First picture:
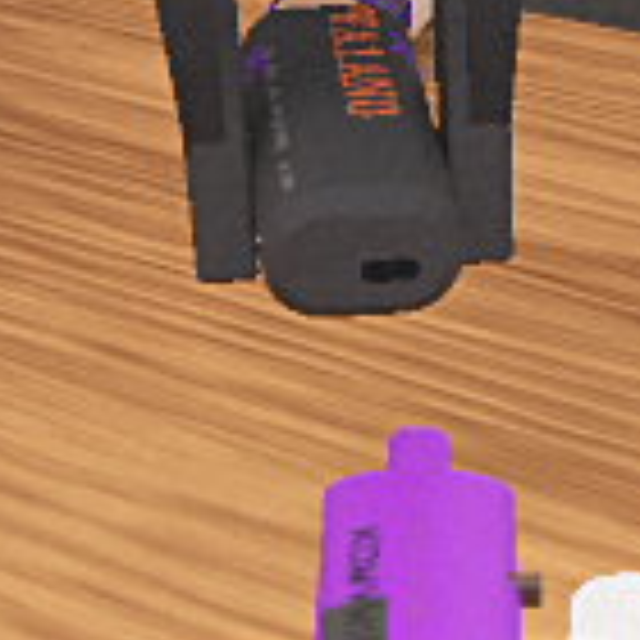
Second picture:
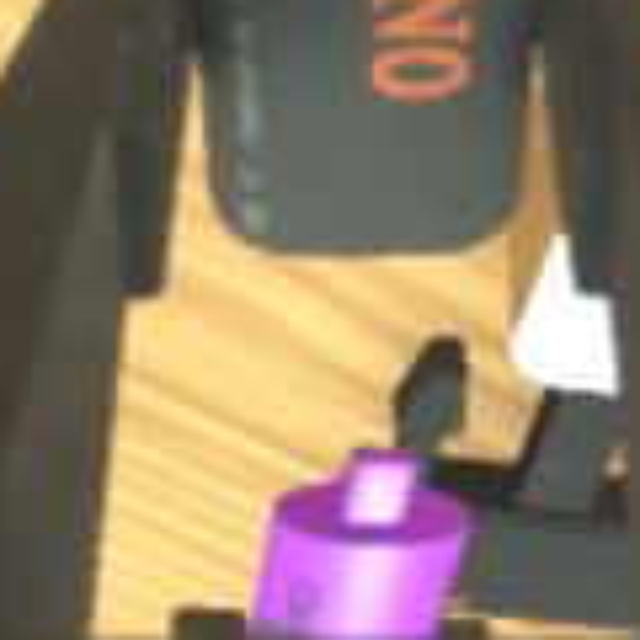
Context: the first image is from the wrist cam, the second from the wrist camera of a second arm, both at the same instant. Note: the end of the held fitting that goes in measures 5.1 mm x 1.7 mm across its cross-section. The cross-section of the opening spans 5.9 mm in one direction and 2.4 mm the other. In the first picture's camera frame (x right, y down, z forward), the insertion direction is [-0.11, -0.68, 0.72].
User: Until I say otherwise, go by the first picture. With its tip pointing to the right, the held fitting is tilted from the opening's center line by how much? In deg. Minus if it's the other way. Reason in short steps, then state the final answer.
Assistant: Tip at [419, 434]
20 mm back along its center line: [418, 588]
If it were straight, that would be at [449, 581]
The difference has a component of 32.5 px to the left
At about 13.26 px/mm, that's 32.5 / 13.26 = 2.5 mm
Its tail end leans asin(2.5 / 20) = 7° that way, so its tip points to the right
Answer: +7
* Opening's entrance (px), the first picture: [390, 270]
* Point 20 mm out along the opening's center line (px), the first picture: [414, 382]
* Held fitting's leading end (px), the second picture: [386, 455]
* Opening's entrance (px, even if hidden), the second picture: [404, 177]
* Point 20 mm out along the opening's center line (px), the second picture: [399, 356]
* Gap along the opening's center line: 30.6 mm
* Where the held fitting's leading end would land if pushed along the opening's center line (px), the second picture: [392, 196]
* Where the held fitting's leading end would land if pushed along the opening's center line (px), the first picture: [381, 256]

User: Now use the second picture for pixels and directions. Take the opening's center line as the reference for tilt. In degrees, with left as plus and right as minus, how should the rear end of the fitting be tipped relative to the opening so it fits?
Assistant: -7°

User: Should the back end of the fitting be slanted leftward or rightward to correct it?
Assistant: It should be slanted rightward.
